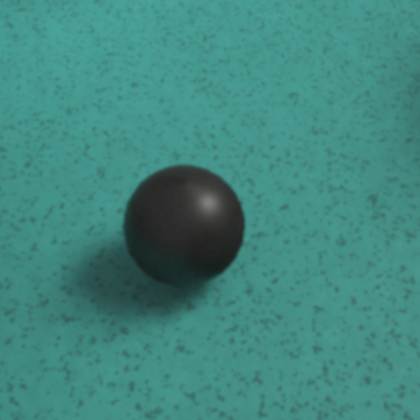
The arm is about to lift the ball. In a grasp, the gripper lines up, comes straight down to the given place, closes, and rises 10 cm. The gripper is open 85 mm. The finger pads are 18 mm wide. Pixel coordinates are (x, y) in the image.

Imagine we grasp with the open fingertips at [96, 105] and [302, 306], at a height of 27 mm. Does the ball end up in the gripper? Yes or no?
No
